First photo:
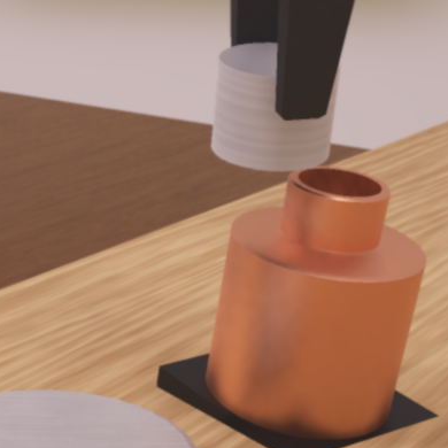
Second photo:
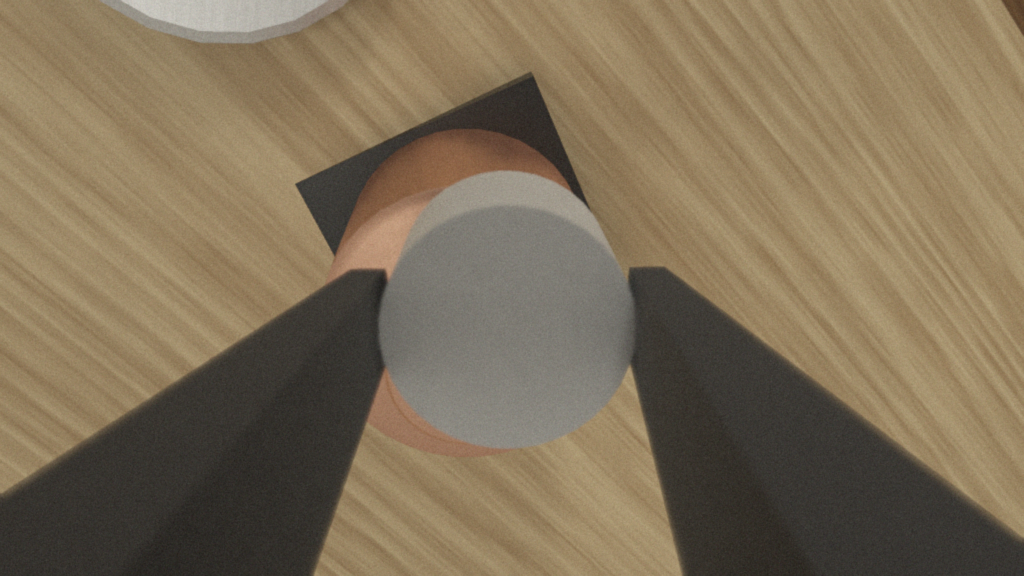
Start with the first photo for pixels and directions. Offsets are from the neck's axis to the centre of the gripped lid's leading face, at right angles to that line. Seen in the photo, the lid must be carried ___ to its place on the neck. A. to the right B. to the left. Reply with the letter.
A
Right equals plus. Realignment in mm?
24.2 mm
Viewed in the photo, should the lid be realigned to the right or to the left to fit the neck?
Right
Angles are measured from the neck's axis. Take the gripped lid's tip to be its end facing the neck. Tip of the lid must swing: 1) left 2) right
1
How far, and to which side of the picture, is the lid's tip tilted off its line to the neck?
4° to the right
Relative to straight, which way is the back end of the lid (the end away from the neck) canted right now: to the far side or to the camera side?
Camera side
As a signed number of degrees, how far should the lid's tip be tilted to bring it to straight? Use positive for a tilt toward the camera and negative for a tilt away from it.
+4°
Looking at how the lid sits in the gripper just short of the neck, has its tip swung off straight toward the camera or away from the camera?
Its tip has swung 4° away from the camera.
